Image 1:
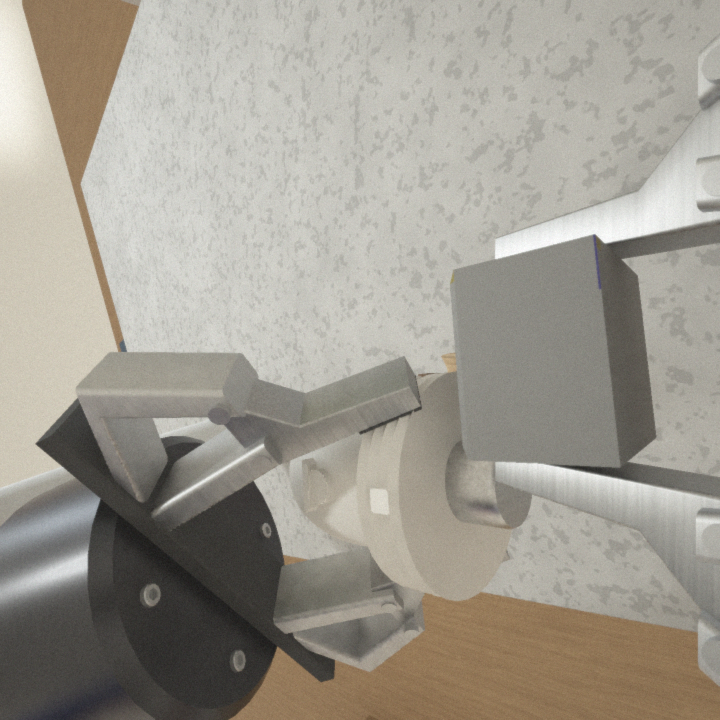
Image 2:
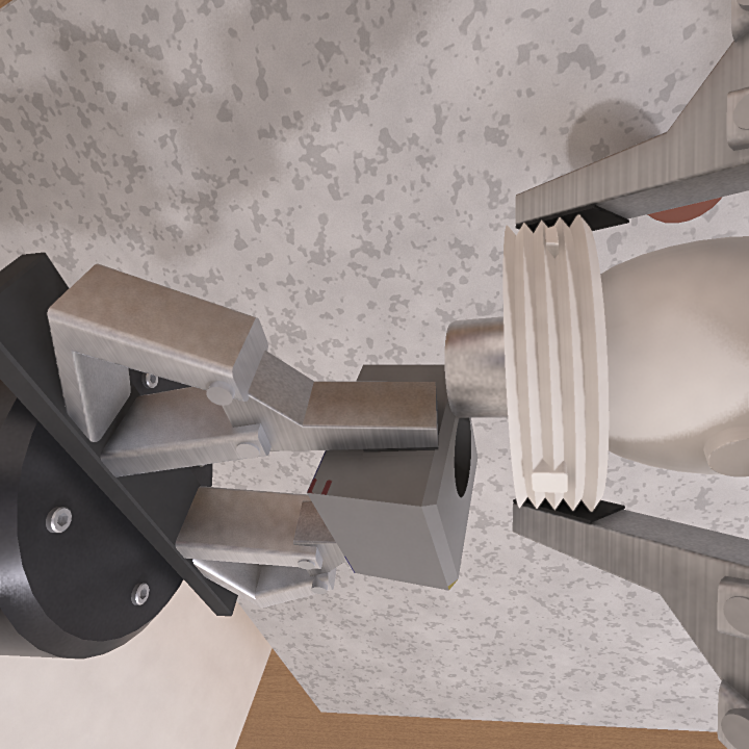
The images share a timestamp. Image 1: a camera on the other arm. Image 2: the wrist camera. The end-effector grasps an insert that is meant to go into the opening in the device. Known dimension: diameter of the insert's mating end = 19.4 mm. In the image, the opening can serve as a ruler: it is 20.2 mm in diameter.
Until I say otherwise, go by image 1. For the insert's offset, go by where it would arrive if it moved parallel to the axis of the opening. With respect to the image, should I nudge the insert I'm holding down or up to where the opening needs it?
up

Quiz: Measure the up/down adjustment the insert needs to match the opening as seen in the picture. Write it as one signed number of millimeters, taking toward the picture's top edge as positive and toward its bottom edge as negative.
+23.7 mm

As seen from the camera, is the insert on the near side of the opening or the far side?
far

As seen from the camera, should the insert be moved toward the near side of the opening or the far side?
near

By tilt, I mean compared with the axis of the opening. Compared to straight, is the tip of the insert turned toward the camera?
Yes

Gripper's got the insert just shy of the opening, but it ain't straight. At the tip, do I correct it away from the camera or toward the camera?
Away
